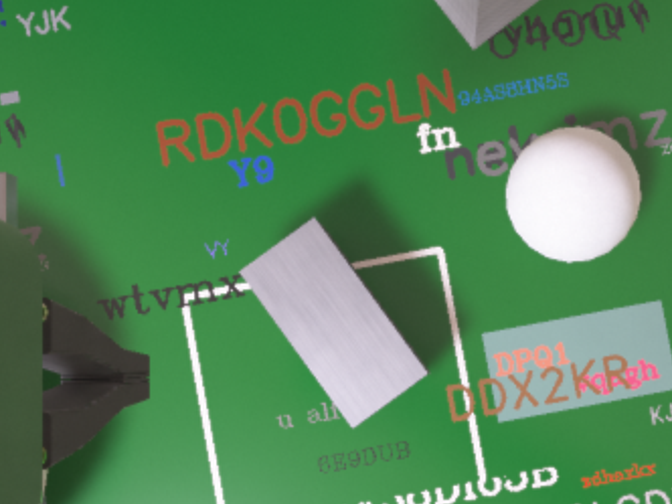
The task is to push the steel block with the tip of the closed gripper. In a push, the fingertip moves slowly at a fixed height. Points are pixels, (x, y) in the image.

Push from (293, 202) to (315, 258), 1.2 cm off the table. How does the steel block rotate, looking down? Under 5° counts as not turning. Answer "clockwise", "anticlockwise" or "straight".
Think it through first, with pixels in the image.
In the image, it goes mostly down.
The center of mass is at (338, 324).
The push's line passes through the center of mass.
Pushing down, through the center of mass, slides it with almost no turn.
Answer: straight
